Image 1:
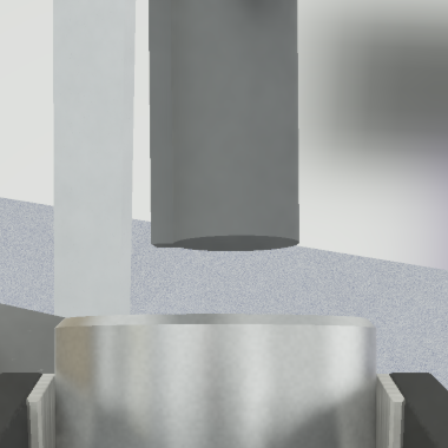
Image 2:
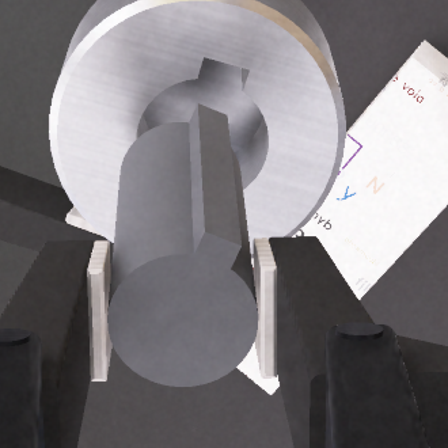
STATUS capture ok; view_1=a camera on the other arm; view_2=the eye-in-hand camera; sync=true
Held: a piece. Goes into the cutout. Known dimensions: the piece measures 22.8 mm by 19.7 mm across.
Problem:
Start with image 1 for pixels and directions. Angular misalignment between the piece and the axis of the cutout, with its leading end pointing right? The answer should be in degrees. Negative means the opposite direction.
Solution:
0.6
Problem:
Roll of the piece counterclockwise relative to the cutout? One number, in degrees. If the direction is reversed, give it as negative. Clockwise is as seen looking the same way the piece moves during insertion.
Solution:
-7.3
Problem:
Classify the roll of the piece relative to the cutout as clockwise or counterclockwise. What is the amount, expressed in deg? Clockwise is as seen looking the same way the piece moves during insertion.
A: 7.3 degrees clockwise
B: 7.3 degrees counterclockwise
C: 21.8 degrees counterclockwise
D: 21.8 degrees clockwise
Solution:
A
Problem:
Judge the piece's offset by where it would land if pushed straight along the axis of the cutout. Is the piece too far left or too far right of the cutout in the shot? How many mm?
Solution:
Right, 3 mm
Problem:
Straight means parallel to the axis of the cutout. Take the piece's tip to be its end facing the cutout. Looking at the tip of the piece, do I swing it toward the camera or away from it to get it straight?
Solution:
Away
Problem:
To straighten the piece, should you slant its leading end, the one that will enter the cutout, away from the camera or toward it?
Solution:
away
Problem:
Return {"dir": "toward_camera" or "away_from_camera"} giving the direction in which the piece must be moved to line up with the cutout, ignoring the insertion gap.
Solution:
{"dir": "away_from_camera"}
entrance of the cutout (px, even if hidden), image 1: (218, 319)
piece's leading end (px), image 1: (236, 243)
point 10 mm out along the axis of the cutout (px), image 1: (218, 256)
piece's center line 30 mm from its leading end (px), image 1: (234, 49)
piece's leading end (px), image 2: (180, 179)
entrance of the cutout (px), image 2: (202, 142)
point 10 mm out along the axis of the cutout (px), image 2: (201, 164)
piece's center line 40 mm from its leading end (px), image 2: (182, 292)
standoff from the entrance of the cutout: 12 mm
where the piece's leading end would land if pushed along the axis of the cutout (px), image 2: (182, 152)
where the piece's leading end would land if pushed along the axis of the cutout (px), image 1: (236, 319)
